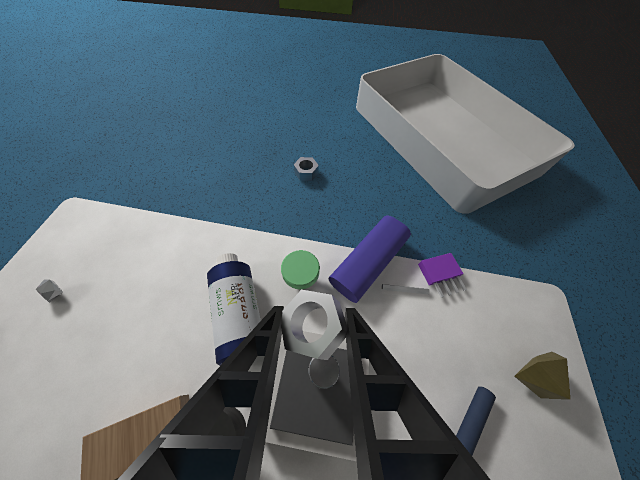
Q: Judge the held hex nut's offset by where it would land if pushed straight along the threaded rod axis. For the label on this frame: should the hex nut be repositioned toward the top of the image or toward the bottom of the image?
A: Bottom
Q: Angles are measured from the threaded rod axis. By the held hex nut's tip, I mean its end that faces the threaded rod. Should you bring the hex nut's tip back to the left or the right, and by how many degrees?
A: The left, 20°
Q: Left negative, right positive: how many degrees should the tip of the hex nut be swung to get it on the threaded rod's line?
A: -20°
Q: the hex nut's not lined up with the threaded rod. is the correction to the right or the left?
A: to the right
